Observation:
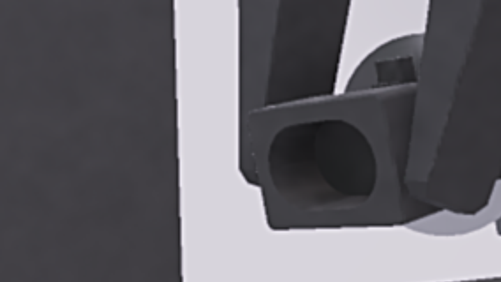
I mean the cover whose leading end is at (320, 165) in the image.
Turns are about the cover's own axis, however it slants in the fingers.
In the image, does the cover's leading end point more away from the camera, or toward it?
Toward
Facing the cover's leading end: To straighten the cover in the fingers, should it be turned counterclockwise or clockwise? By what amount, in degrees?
6.7° clockwise
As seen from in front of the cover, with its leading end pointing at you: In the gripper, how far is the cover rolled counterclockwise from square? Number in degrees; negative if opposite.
6.7
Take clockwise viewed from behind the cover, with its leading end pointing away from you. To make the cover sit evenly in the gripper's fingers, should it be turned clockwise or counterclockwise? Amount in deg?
6.7° counterclockwise
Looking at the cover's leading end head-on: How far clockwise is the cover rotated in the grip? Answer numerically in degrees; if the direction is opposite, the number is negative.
-6.7
